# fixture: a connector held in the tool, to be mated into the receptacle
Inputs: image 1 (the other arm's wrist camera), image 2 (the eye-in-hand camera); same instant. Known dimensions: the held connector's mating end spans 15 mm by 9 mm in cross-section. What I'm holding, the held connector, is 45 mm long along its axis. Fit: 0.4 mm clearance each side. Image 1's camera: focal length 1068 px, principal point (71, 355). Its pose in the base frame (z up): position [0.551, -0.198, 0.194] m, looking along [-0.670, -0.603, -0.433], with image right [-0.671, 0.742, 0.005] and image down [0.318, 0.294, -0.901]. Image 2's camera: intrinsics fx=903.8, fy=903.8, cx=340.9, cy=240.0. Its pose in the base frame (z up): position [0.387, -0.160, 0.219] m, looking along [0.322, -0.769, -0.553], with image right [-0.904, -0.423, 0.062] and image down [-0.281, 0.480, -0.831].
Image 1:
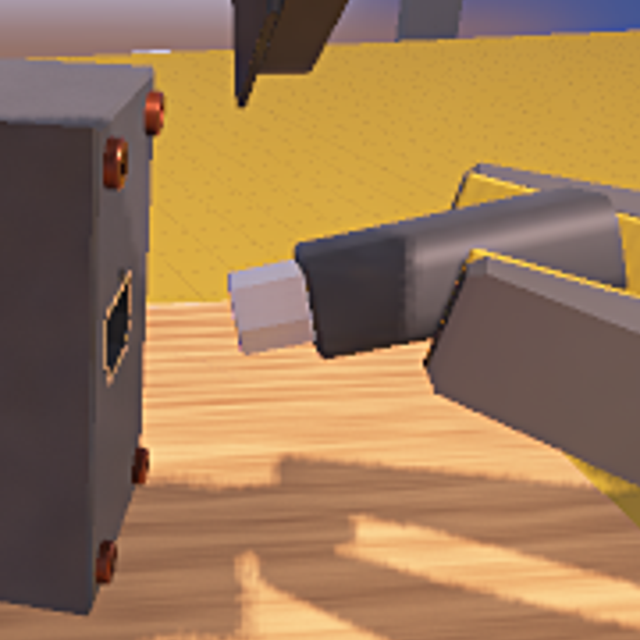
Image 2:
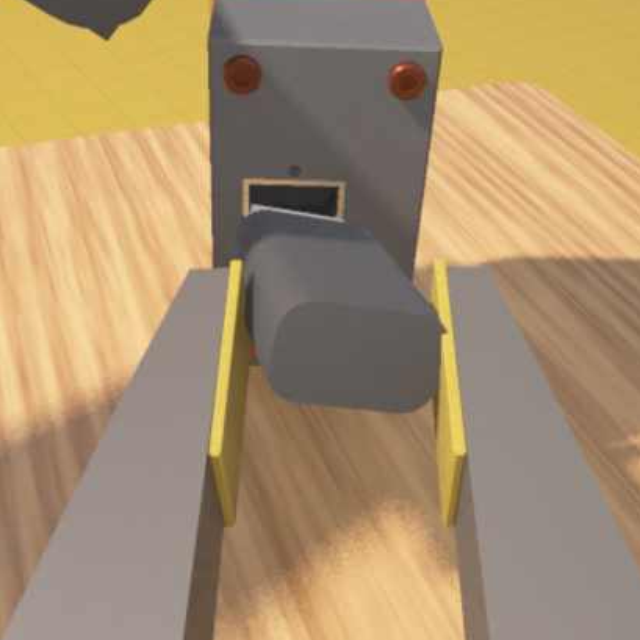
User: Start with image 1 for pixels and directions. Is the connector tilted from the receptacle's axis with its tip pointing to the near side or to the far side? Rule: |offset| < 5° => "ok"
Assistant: ok
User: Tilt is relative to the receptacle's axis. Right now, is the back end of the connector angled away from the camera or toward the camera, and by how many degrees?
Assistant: Away from the camera, 2 degrees
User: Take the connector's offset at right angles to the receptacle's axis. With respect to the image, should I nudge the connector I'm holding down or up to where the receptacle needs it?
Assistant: down
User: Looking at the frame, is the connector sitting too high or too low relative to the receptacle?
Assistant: Too high
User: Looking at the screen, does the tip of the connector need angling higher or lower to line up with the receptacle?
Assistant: Higher
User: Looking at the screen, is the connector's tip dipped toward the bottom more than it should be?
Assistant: Yes
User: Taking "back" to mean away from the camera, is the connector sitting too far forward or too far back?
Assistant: too far forward
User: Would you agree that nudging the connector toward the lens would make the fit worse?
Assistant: Yes
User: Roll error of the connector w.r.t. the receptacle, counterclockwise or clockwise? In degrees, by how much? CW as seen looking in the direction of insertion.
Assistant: 12° clockwise
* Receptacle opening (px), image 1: (118, 328)
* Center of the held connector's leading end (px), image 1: (234, 314)
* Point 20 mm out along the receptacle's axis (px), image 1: (266, 344)
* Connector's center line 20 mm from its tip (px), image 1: (389, 282)
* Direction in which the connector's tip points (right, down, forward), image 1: [-0.96, 0.20, 0.18]
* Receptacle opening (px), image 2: (293, 208)
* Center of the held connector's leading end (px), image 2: (291, 238)
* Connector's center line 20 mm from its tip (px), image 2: (316, 282)
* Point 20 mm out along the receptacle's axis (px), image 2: (294, 274)
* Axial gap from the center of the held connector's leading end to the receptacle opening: 15 mm
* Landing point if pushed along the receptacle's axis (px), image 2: (290, 189)
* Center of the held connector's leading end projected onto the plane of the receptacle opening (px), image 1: (118, 303)
